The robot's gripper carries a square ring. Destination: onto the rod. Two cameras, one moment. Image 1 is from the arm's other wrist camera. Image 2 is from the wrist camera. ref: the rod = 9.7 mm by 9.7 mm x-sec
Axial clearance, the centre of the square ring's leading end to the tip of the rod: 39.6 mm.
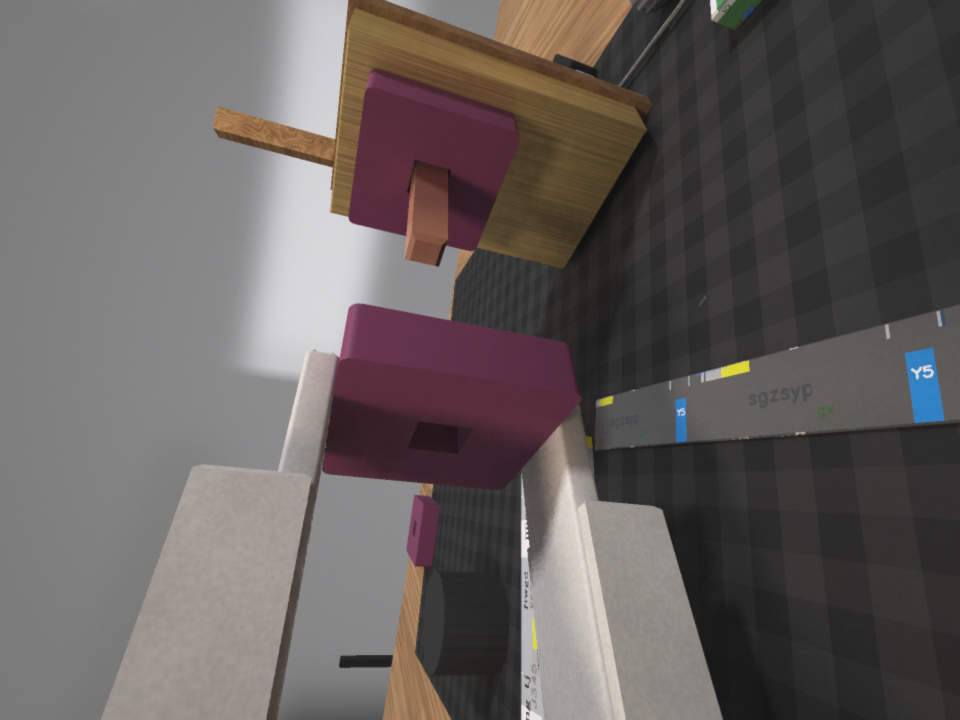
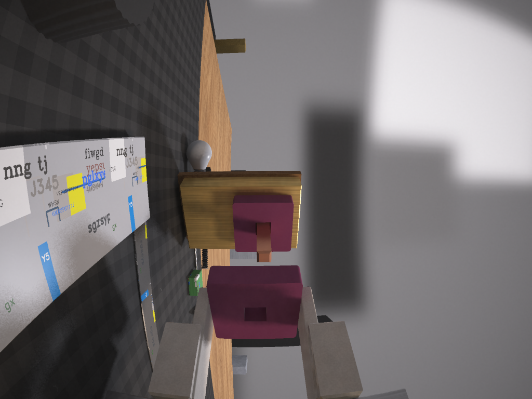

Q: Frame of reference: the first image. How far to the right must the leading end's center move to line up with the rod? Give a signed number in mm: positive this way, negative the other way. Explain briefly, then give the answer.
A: Leading end at [440, 388], rod at [425, 252]
Gap along the axis ≈ 39.6 mm
Pushed straight on, it lands at [441, 271]
Its miss has a component of 16.1 px to the right
Scale that way ≈ 3.7 px/mm
Offset = 16.1 / 3.7 = 4.4 mm
So: -4.4

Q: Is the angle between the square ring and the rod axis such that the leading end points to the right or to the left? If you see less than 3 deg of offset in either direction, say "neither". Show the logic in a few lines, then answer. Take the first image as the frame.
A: Leading end at [440, 388]
10 mm back along its center line: [439, 426]
If it were straight, that would be at [439, 426]
The difference has a component of 0.0 px to the right
At about 4.72 px/mm, that's 0.0 / 4.72 = 0.0 mm
Its rear end leans asin(0.0 / 10) = 0° that way
So: neither

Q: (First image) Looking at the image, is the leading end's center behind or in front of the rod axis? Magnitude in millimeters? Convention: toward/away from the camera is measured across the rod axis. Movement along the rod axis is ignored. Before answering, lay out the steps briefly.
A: The first image: leading end at [440, 388], rod at [425, 252]
The second image: leading end at [255, 296], rod at [264, 257]
Let g be the gap along the axis, d the offset away from the first image's camera, and s the offset to the right in the first image
s ≈ 4.4 mm
In the first image it looks 29.6 mm out along the axis: 0.63 g + 0.78 d - 0.02 s = 29.6
In the second image it looks 21.0 mm out along the axis: 0.63 g - 0.76 d + 0.15 s = 21.0
Solving: g = 39.6 mm, d = 6.1 mm
So: behind, 6.1 mm

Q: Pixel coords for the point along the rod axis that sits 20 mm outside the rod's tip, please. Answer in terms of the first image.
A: [423, 306]

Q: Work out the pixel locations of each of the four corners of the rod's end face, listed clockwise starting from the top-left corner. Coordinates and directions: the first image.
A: [415, 239], [441, 245], [435, 265], [410, 259]

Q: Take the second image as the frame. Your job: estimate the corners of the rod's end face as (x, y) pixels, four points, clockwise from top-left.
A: [258, 253], [269, 253], [269, 261], [258, 261]

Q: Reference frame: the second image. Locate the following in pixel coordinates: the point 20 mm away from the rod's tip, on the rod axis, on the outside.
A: [264, 278]

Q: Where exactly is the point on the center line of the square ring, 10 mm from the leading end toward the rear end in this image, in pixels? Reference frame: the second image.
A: [255, 310]

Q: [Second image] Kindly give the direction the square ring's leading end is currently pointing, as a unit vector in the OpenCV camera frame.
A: [-0.03, -0.46, 0.89]

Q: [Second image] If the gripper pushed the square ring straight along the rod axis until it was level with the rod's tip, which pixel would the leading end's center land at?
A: [255, 251]

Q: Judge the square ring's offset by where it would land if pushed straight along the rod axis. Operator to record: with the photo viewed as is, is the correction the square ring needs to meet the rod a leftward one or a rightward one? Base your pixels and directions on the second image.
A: Rightward

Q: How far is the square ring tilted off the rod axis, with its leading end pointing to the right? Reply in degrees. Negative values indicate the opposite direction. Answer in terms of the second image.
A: 0
